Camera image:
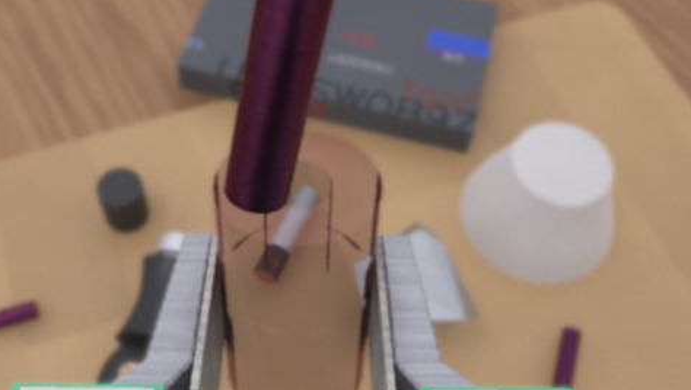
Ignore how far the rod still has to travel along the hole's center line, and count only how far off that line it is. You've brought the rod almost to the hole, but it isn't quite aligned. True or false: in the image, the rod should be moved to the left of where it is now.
False

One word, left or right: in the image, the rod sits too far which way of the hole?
left

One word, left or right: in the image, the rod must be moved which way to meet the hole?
right

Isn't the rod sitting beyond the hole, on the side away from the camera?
No

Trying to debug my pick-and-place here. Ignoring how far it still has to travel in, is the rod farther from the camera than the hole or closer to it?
Closer

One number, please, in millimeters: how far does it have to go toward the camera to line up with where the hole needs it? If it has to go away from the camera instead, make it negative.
-12 mm

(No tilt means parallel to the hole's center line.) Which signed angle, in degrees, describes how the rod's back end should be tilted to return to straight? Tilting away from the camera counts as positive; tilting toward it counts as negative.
-3°

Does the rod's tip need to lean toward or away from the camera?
It needs to lean away from the camera.

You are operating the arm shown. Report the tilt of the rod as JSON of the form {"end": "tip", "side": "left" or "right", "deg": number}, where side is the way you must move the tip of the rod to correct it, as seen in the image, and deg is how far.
{"end": "tip", "side": "right", "deg": 10}
